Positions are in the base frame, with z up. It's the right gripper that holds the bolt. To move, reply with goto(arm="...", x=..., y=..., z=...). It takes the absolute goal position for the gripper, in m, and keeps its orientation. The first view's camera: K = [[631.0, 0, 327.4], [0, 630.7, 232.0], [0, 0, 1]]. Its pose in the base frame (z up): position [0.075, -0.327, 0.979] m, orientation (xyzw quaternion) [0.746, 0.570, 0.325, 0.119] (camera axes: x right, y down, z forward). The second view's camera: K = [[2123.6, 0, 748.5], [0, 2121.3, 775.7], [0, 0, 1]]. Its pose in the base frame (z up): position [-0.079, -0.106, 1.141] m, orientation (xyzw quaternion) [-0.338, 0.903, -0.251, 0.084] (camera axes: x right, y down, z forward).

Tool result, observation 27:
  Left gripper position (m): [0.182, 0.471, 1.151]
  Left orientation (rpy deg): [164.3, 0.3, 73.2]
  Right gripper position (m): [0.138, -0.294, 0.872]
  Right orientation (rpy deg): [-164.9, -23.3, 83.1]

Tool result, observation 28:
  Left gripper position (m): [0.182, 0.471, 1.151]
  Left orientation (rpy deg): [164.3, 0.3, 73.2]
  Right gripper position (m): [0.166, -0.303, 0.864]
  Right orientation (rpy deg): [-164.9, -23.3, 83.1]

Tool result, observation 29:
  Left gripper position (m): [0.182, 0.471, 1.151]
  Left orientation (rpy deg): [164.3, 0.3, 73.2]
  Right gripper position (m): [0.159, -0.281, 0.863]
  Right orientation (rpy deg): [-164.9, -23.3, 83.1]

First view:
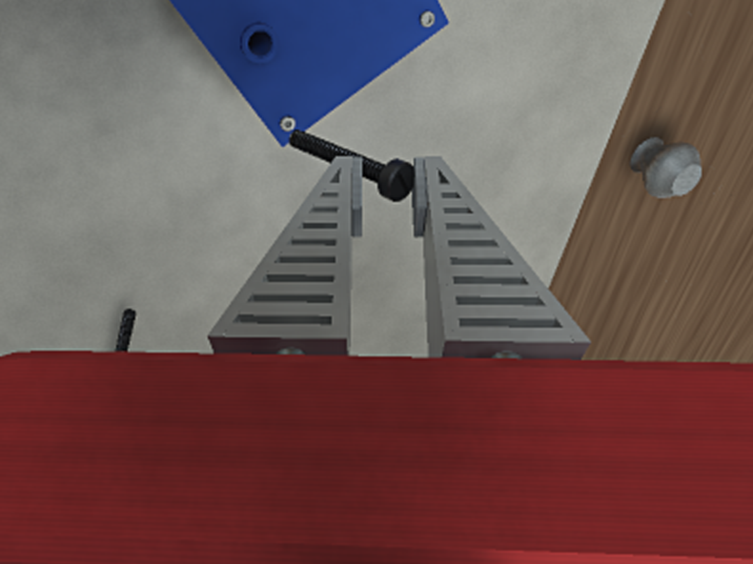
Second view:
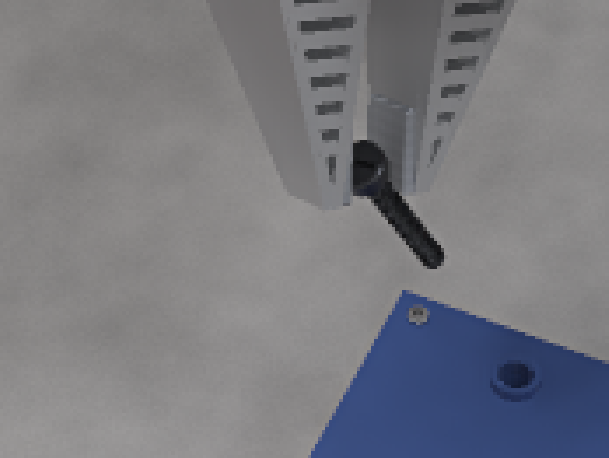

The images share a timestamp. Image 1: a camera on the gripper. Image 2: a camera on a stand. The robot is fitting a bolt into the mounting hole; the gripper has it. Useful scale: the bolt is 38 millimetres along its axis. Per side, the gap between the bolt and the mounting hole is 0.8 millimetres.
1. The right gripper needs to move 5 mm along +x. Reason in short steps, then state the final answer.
Now at [0.159, -0.281, 0.863]
Move by [0.005, 0.000, 0.000]
x: 0.159 + 0.005 = 0.164
y: -0.281 + 0.000 = -0.281
z: 0.863 + 0.000 = 0.863
Final answer: goto(arm="right", x=0.164, y=-0.281, z=0.863)
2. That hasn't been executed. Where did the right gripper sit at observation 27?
[0.138, -0.294, 0.872]
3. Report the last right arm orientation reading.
[-164.9, -23.3, 83.1]
